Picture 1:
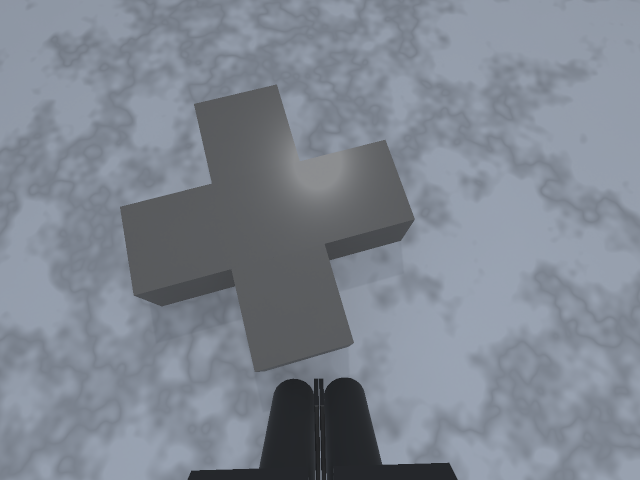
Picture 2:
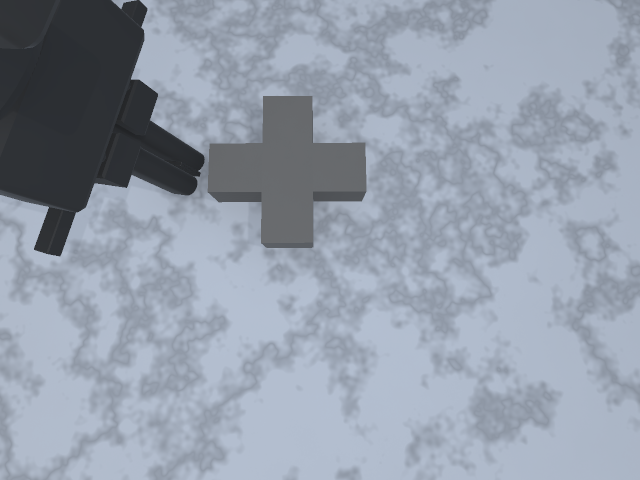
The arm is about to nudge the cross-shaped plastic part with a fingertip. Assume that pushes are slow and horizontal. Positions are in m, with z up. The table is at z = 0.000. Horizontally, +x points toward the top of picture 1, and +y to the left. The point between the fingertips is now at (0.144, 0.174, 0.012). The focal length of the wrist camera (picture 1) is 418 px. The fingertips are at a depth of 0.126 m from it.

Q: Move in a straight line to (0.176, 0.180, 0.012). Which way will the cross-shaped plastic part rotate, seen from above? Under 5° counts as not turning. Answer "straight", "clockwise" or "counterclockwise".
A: straight

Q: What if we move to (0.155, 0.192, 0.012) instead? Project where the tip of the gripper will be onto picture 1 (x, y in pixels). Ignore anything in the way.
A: (260, 376)

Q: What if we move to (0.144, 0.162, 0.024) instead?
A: (362, 419)
